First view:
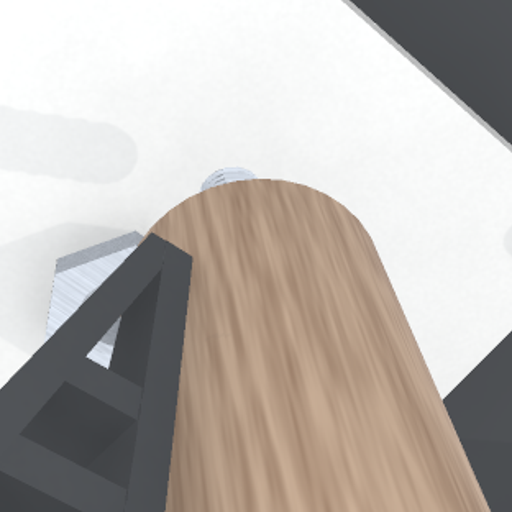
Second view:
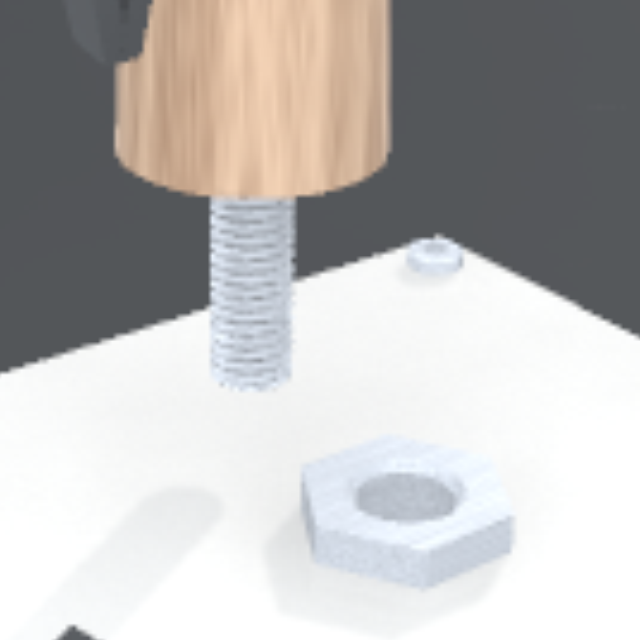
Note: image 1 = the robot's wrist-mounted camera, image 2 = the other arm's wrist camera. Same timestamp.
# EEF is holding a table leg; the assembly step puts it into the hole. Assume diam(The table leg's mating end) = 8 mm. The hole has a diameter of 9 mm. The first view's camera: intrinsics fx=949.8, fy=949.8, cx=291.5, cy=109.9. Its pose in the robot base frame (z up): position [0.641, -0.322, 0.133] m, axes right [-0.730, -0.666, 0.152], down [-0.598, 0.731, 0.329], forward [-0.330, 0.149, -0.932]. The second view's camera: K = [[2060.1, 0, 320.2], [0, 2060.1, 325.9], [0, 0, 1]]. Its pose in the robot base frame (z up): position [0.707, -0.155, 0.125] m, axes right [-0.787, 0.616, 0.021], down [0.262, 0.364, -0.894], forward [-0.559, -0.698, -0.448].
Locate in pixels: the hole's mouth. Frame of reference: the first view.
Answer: [122, 318]
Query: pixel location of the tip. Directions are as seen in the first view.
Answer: [231, 197]
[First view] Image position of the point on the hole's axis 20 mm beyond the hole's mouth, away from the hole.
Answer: [119, 422]
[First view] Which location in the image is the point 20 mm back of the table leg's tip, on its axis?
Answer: [250, 283]
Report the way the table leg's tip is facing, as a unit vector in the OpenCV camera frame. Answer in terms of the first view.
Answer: [-0.15, -0.33, 0.93]
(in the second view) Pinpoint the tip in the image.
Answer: [251, 373]
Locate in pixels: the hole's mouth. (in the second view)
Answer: [405, 490]
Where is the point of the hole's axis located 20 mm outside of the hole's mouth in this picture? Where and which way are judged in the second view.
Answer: [414, 287]
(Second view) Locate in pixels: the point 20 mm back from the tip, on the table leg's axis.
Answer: [252, 178]
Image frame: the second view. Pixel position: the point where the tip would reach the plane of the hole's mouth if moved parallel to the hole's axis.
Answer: [250, 400]
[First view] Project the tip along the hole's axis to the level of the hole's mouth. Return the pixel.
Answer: [229, 186]
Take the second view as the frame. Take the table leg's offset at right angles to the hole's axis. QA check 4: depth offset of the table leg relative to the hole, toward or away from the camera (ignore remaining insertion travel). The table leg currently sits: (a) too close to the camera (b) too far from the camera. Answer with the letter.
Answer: b
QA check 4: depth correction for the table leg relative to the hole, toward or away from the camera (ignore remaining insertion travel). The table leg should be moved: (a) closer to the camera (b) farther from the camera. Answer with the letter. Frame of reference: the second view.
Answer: a
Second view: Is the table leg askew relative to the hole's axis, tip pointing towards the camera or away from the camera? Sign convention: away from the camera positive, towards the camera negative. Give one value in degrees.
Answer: 0
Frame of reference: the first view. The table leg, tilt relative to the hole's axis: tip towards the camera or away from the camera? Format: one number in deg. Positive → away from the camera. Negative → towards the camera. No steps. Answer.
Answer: 0
